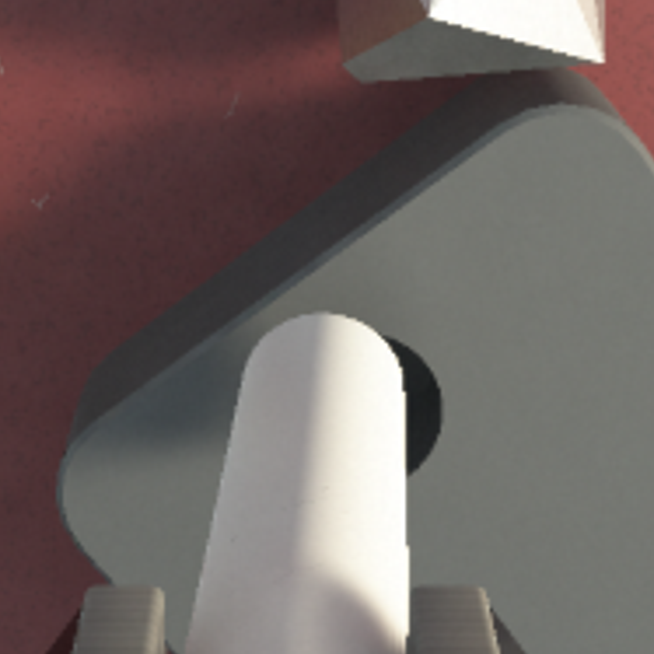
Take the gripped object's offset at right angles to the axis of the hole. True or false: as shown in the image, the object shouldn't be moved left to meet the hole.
True
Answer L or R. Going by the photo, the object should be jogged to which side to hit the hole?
R
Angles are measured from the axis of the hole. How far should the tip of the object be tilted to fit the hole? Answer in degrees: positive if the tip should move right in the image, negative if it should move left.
-3°
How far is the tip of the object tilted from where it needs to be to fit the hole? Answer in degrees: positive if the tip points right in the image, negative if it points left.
+3°
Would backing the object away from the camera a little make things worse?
No
